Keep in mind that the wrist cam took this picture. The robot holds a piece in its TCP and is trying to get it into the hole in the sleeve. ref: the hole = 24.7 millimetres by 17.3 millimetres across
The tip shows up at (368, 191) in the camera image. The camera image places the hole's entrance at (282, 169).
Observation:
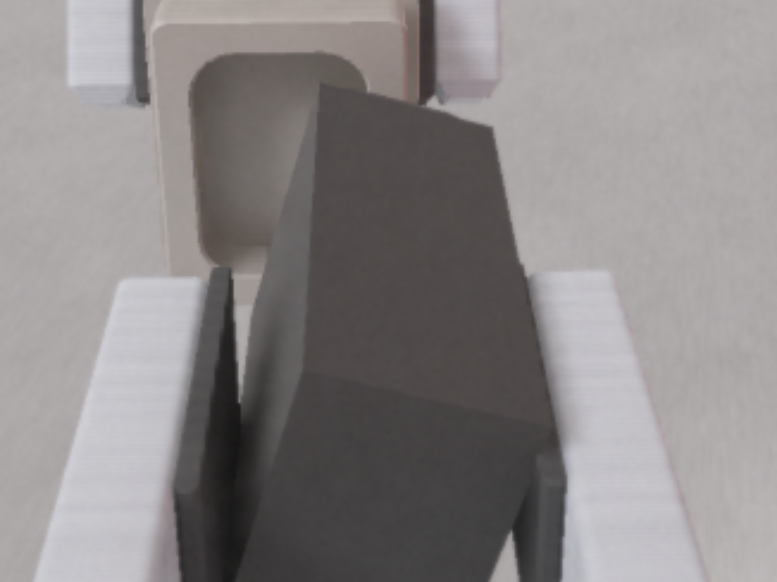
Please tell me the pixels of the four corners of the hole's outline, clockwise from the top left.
(189, 56), (367, 54), (370, 274), (203, 277)
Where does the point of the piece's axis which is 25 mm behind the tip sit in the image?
(370, 331)
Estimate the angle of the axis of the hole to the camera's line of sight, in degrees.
27
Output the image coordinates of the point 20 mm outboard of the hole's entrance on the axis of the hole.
(272, 271)
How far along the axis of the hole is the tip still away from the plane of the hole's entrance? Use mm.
4 mm
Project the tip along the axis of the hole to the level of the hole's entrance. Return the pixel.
(367, 171)
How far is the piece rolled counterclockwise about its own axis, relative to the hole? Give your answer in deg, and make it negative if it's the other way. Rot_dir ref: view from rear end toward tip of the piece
-17
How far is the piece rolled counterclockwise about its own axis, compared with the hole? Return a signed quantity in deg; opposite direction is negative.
-17
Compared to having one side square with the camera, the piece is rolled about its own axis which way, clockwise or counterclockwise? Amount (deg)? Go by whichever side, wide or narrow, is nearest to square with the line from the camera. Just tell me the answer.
17 degrees clockwise
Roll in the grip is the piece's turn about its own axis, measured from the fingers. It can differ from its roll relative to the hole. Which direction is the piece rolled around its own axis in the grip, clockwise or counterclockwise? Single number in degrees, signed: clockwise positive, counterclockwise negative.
17
